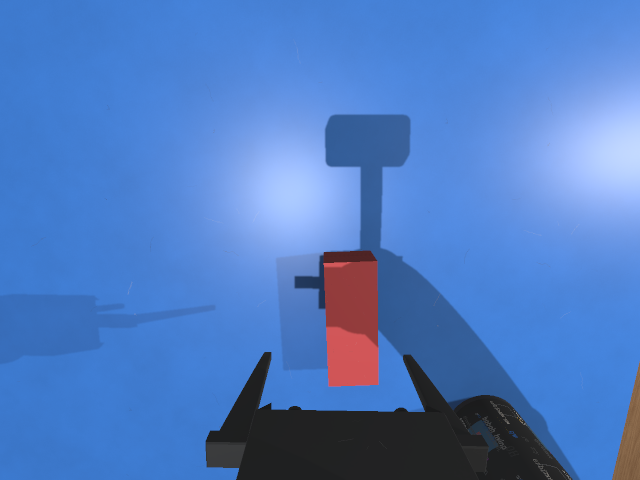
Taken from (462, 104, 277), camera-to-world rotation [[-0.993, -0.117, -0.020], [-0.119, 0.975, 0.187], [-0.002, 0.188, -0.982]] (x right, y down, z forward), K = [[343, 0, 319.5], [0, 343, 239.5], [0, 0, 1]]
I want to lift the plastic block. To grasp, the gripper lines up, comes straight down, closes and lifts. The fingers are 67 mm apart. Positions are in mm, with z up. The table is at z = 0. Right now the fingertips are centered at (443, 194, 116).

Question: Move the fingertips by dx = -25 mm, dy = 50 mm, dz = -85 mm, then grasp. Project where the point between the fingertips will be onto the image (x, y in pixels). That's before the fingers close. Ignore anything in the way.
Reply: (355, 361)

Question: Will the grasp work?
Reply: Yes.

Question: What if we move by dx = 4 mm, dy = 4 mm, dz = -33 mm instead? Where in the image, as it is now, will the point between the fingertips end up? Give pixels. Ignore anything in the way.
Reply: (327, 333)

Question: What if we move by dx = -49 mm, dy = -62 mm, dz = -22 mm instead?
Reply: (439, 241)

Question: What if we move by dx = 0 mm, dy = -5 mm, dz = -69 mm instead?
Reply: (333, 298)

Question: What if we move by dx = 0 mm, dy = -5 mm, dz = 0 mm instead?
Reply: (338, 347)
